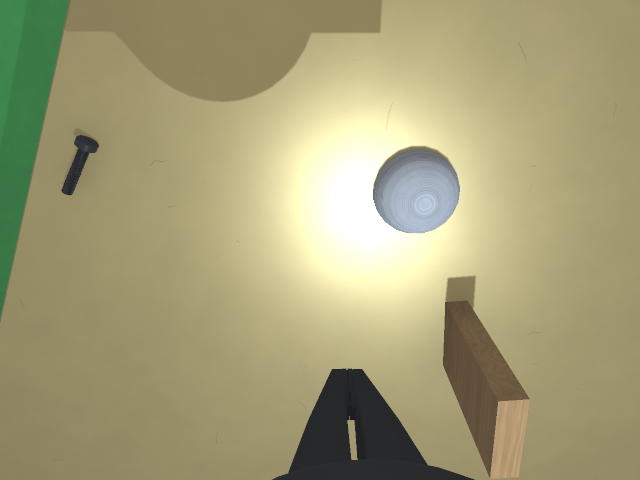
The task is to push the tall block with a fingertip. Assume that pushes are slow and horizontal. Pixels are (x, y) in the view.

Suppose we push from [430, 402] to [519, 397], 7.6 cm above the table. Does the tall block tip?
Yes.
